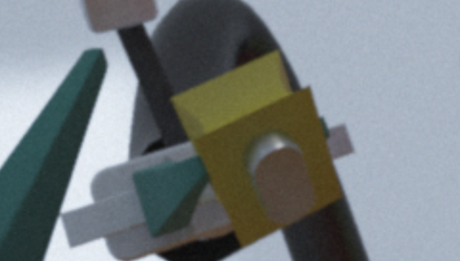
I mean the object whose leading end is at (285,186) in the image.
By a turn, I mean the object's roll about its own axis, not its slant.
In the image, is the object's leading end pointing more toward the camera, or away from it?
Toward
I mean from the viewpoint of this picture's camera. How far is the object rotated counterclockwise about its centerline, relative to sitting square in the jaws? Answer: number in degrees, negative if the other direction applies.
11
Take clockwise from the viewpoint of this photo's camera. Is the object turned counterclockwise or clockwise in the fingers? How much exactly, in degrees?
Counterclockwise, 11°
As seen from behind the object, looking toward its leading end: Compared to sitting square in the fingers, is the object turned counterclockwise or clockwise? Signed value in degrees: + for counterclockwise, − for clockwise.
-11
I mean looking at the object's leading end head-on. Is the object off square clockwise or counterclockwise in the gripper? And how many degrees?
Counterclockwise, 11°
